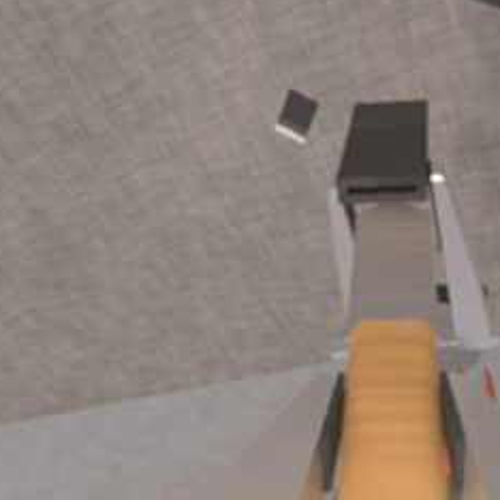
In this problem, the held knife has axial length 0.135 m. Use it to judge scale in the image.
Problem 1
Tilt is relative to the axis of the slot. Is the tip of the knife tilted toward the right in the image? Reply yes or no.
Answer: no
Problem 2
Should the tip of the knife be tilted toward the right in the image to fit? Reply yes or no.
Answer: yes
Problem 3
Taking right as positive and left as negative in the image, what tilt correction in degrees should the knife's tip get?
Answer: 3°
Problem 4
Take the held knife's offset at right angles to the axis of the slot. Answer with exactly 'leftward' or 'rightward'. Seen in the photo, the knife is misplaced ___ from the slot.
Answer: rightward
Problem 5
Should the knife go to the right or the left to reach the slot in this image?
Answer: The left
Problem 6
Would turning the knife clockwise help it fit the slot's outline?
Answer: No.
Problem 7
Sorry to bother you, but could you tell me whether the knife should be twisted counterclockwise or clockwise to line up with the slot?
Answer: Counterclockwise
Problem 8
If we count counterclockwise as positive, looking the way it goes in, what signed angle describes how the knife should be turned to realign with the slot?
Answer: 3°
